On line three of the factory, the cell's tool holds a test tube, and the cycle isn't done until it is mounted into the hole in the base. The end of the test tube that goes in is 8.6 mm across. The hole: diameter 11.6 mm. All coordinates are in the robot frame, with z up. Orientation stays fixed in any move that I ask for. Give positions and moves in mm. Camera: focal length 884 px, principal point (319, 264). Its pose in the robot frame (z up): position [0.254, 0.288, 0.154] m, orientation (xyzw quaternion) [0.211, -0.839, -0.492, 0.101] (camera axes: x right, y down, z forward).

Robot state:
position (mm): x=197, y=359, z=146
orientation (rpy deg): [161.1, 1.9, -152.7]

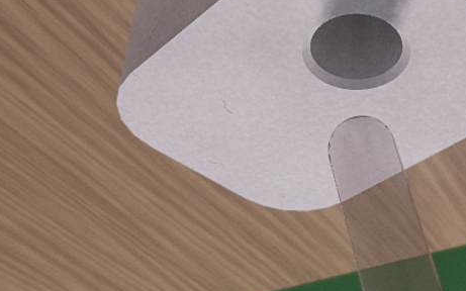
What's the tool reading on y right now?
359 mm

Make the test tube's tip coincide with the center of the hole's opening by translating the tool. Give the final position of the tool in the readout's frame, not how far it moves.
x=200, y=354, z=139
